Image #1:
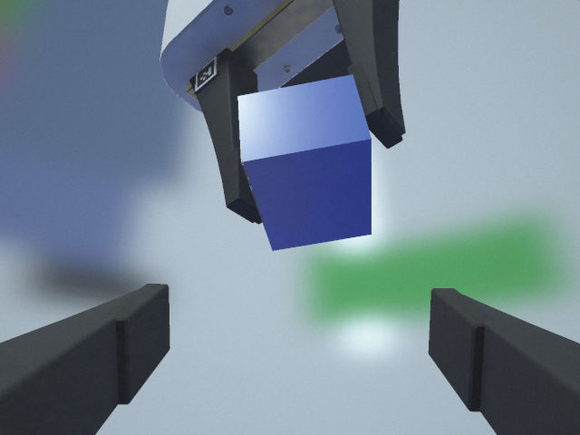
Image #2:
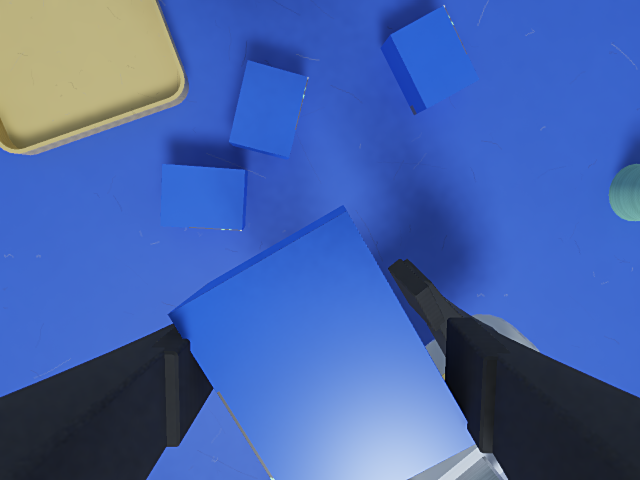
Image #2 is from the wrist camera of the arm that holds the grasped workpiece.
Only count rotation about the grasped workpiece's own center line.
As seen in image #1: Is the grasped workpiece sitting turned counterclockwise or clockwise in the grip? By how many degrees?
30.7 deg clockwise
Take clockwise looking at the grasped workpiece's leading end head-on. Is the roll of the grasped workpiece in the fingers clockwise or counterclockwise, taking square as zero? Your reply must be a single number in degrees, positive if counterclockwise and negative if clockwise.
-30.7
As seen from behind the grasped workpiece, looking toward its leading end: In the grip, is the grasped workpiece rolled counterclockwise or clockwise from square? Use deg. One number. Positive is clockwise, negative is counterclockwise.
-30.7
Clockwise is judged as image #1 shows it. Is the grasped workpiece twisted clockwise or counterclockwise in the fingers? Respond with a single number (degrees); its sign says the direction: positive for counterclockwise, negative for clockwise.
-30.7
